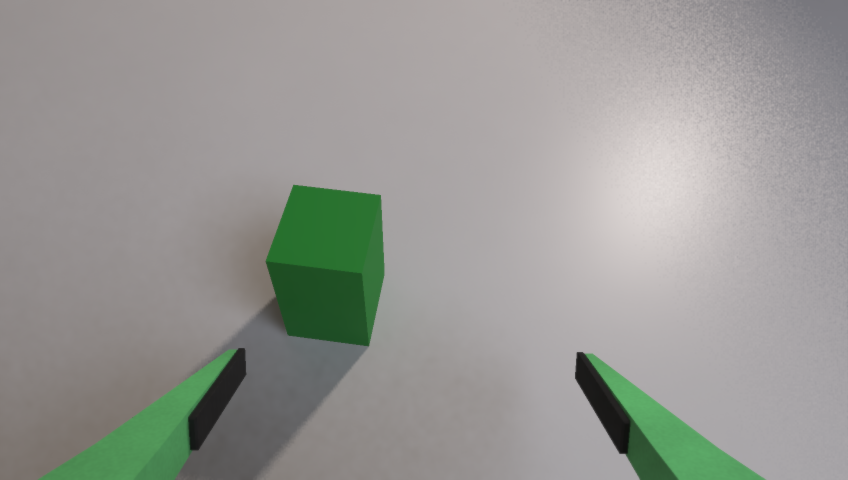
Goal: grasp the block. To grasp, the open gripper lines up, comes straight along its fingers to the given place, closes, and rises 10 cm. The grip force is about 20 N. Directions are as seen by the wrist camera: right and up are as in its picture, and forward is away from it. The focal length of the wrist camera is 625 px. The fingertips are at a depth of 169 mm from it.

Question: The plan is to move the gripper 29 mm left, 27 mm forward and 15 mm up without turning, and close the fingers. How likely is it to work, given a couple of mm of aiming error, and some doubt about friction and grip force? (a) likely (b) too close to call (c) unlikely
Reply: b

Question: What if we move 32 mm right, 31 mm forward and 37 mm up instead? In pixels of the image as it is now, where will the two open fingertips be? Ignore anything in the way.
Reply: (372, 225) and (650, 229)

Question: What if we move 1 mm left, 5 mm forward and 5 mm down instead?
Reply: (246, 377) and (565, 380)

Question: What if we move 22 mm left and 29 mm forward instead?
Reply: (202, 343) and (484, 346)

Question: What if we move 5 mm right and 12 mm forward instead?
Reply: (274, 353) and (582, 356)

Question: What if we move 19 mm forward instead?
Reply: (263, 349) and (560, 352)

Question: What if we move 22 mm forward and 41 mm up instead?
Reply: (266, 212) and (557, 216)

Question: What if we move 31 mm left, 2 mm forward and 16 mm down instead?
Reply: (132, 420) and (459, 423)

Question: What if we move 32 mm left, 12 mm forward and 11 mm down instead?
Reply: (145, 393) and (453, 396)
